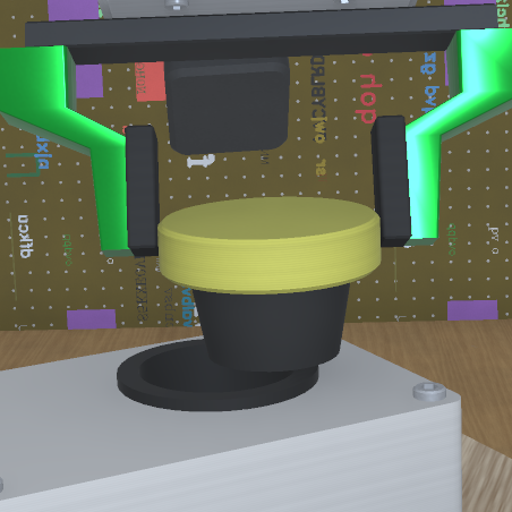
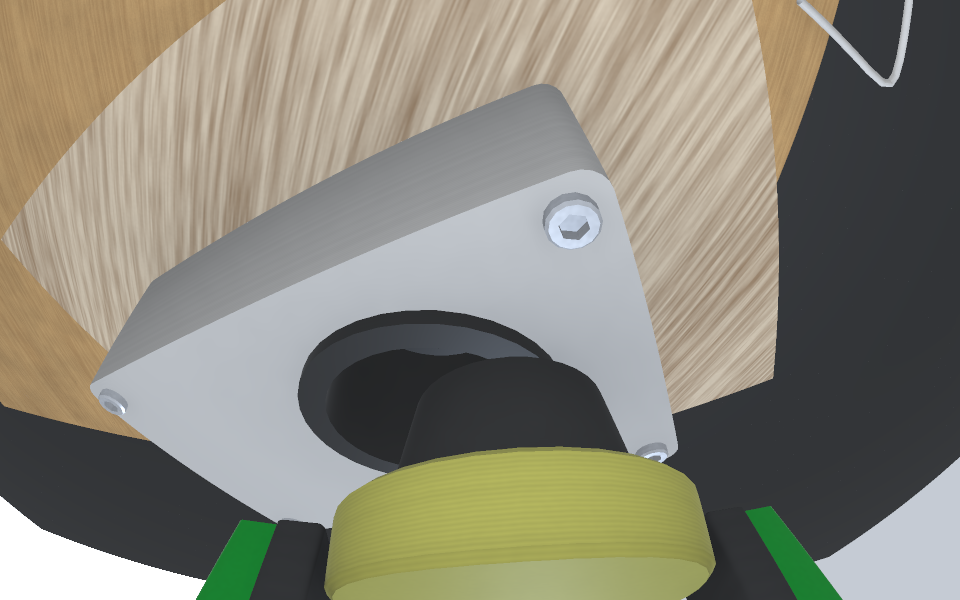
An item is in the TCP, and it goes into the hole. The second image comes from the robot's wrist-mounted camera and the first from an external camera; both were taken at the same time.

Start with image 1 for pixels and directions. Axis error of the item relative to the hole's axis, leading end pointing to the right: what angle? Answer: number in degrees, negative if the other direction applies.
0.4
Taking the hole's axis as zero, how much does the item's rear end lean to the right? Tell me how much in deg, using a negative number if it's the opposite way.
-0.4
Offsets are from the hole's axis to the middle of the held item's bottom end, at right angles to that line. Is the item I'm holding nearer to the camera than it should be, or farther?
It's farther than it should be.
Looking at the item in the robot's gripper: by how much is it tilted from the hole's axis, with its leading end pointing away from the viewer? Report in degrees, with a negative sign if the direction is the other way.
-0.2
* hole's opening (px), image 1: (217, 366)
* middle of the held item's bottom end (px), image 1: (273, 351)
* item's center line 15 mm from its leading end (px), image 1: (270, 282)
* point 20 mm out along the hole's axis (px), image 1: (213, 273)
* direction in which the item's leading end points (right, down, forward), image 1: [0.05, 0.98, 0.17]
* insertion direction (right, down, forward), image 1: [0.04, 0.98, 0.18]
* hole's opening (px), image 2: (431, 419)
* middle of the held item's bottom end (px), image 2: (510, 418)
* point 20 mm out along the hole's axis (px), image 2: (426, 541)
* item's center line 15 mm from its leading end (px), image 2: (516, 510)
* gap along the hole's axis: 1.9 mm
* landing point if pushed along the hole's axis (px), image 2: (509, 407)
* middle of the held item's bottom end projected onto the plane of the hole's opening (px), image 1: (274, 359)
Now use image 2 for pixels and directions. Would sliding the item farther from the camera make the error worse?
No
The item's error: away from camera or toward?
Toward the camera.
